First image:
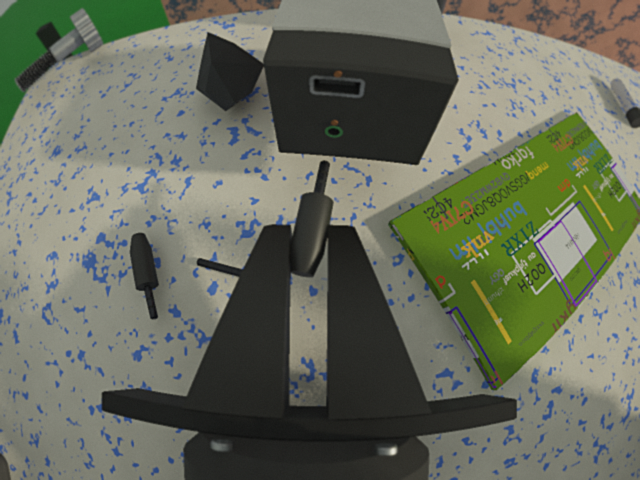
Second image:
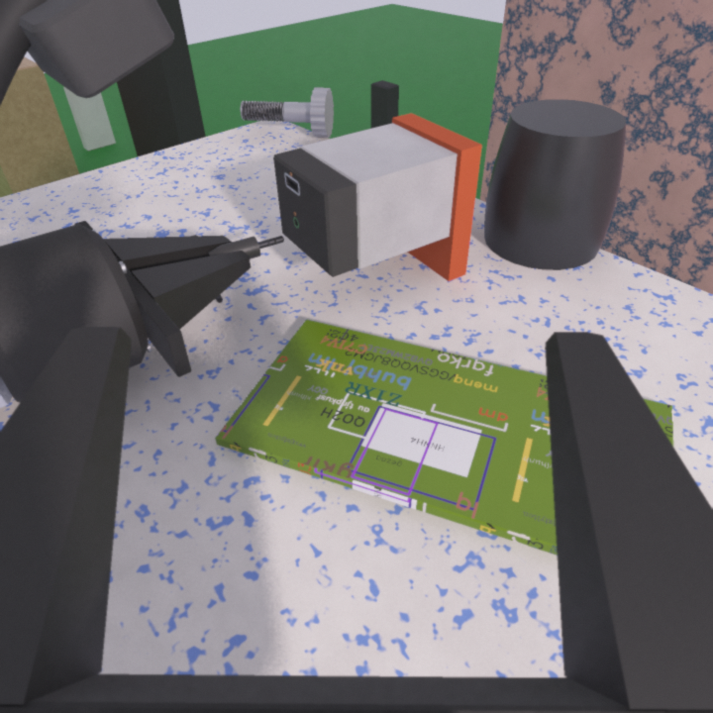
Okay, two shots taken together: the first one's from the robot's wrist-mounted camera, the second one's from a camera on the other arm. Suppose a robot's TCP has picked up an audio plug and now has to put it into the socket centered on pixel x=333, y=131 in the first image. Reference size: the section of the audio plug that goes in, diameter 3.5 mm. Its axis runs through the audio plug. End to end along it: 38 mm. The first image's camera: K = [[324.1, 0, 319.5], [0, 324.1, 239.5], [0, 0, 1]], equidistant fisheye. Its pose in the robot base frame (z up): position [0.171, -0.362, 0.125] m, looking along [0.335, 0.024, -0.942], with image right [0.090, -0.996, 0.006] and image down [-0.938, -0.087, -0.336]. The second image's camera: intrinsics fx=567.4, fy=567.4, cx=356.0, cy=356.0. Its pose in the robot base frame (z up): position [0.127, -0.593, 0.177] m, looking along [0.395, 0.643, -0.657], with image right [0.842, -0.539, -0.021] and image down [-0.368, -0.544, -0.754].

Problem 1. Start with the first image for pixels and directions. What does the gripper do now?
Tilt the audio plug's rear end 5 deg right, pivoting on its tip. Shift the audio plug 2 mm right and 8 mm toward the camera. Then slide it straight in.
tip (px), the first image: [325, 162]
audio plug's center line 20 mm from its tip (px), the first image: [313, 217]
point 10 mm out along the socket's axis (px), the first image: [331, 157]
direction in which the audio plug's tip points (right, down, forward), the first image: [0.18, -0.93, 0.31]
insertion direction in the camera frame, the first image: [0.09, -0.94, 0.33]
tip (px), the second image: [283, 238]
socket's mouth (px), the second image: [296, 222]
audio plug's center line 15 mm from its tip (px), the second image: [254, 246]
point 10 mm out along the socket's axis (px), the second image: [277, 228]
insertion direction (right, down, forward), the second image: [0.84, -0.37, 0.39]
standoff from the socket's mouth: 7 mm
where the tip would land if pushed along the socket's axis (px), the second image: [295, 234]
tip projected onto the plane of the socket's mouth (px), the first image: [326, 145]
